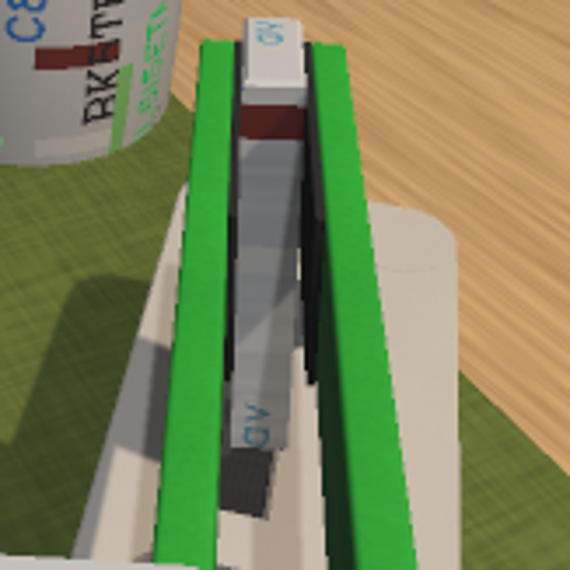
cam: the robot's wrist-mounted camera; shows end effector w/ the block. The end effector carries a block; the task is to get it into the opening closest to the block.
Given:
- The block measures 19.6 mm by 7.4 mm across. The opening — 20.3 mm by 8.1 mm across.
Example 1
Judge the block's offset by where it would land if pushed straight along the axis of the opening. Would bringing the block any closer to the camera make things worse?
No
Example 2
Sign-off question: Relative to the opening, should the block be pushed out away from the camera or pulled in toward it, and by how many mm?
In toward the camera, 3.2 mm
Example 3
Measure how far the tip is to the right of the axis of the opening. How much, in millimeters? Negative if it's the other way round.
1.0
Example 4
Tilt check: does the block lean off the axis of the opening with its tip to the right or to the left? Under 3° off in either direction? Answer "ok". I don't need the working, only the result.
right
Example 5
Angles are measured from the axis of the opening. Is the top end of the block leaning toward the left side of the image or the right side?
Left side
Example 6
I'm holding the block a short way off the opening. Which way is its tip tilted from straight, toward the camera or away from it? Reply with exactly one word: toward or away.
toward
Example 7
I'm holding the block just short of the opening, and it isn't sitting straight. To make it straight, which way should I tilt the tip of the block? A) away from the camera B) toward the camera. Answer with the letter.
A
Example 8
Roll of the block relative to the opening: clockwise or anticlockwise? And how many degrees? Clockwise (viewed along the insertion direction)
anticlockwise, 6°
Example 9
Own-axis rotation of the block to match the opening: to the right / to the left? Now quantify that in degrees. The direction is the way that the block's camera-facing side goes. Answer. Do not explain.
left, 6°
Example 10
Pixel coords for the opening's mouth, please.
[243, 451]
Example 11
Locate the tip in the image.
[259, 404]
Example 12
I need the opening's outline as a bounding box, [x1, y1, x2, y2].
[202, 393, 280, 515]
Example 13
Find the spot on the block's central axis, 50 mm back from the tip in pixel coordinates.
[272, 71]
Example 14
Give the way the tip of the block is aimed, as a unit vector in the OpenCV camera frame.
[0.00, 0.92, 0.38]
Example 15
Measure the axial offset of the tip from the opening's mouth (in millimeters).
6.1 mm
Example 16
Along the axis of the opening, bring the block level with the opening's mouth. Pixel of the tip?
[253, 436]
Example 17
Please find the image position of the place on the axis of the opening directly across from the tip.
[249, 419]
